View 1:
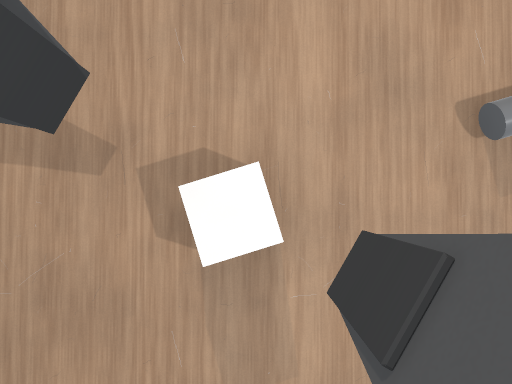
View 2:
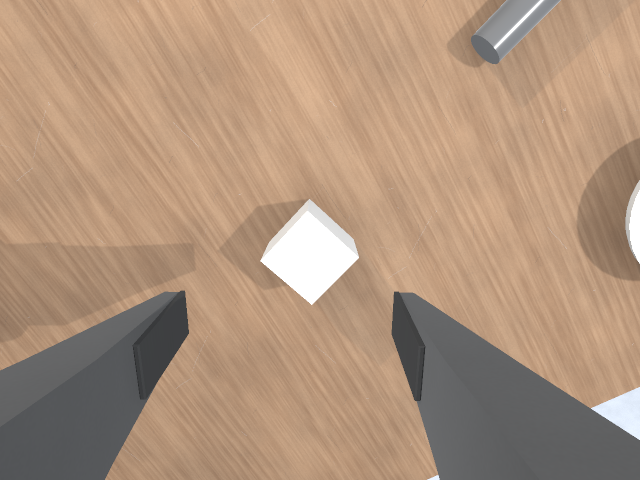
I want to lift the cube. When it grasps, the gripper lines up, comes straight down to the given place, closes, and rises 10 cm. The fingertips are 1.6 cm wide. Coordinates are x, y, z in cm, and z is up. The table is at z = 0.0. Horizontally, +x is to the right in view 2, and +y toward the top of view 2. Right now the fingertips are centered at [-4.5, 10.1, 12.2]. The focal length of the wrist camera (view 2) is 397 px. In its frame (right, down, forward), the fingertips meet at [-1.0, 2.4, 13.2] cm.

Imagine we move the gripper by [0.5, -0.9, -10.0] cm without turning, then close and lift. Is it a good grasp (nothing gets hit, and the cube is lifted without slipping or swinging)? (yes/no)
yes
